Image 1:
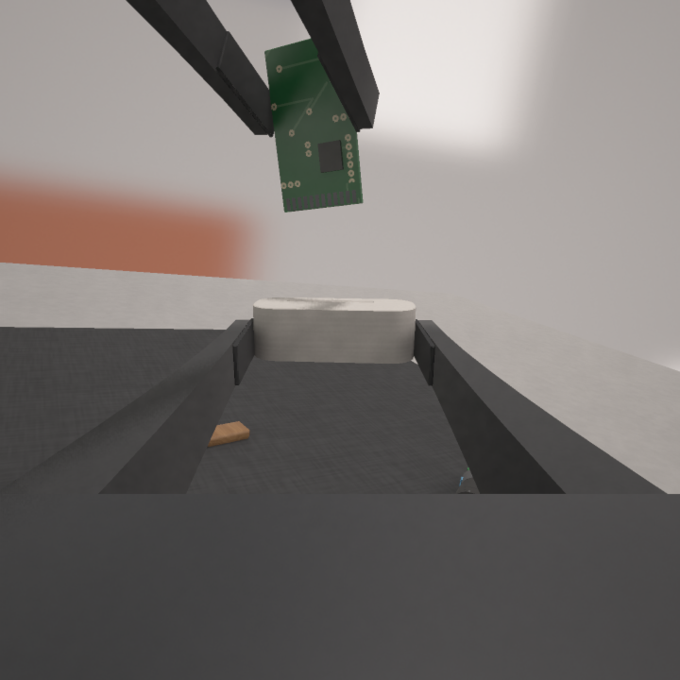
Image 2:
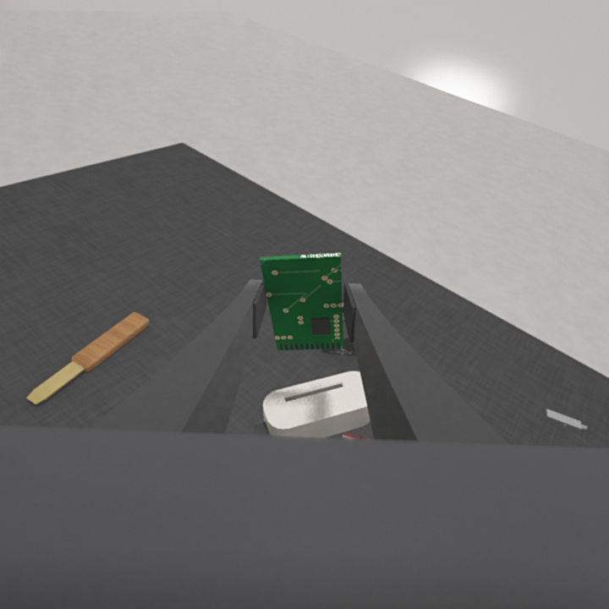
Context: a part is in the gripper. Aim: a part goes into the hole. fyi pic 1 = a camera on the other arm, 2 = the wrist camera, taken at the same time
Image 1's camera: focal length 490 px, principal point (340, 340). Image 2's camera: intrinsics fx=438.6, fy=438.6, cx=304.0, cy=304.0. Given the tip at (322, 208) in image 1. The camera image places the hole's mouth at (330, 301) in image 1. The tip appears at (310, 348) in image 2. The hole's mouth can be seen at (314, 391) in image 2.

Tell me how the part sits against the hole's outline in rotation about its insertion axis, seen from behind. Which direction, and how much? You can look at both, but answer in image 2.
Clockwise, 19.9 degrees
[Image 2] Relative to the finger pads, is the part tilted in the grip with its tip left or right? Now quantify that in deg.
right, 6.2 degrees
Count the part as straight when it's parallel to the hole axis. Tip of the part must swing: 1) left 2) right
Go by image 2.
1
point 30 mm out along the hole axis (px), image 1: (330, 202)
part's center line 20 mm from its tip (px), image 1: (315, 138)
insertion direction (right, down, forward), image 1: [-0.01, 0.97, 0.25]
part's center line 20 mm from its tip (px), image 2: (306, 312)
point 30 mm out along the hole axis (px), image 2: (317, 346)
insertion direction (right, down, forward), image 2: [-0.03, 0.72, 0.69]
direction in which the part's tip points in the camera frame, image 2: [0.08, 0.71, 0.70]
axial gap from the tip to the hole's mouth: 28.4 mm
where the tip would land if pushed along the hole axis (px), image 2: (307, 391)
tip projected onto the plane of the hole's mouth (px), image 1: (322, 300)
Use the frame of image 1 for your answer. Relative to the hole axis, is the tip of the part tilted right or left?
right
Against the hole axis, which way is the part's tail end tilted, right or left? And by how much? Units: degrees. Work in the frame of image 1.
left, 6.2 degrees
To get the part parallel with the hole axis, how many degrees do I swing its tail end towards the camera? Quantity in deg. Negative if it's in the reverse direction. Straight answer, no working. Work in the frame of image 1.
1.2
